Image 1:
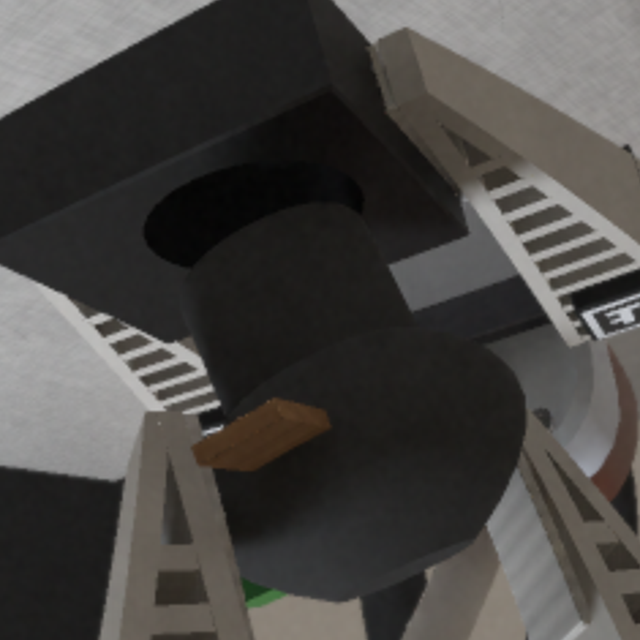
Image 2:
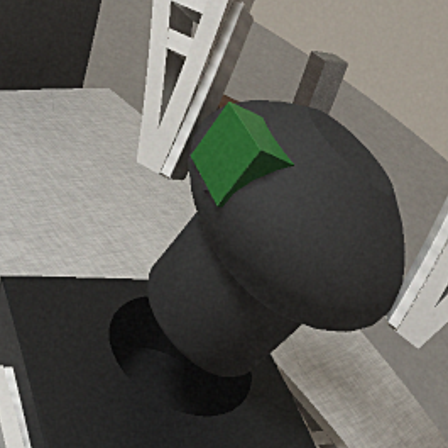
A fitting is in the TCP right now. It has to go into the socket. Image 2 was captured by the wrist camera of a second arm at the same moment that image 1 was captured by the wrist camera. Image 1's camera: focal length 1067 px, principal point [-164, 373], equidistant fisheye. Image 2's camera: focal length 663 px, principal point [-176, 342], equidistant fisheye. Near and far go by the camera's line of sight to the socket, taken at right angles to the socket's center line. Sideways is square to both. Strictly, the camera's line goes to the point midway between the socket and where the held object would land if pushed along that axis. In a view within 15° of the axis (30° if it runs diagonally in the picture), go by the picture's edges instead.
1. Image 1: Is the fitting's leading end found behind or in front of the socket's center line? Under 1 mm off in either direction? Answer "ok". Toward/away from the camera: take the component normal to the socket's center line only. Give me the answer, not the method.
In front

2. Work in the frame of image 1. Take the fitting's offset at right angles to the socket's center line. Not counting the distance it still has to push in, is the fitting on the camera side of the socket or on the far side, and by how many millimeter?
On the camera side, 2.0 mm.

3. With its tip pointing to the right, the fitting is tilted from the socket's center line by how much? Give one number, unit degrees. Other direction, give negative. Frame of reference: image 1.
-15

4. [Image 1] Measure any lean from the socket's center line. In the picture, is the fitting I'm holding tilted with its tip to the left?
Yes
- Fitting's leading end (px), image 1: [269, 260]
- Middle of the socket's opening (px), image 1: [254, 221]
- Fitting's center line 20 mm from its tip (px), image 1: [342, 419]
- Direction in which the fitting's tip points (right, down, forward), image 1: [-0.24, -0.87, 0.43]
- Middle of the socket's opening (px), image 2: [182, 351]
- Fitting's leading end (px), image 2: [201, 317]
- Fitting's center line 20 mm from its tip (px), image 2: [278, 236]
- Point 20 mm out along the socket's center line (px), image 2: [229, 258]
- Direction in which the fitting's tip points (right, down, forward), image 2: [-0.22, 0.56, 0.80]
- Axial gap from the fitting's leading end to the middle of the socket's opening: 6.3 mm
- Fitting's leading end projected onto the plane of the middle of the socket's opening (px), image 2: [187, 344]
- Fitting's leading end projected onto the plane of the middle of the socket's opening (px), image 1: [260, 211]
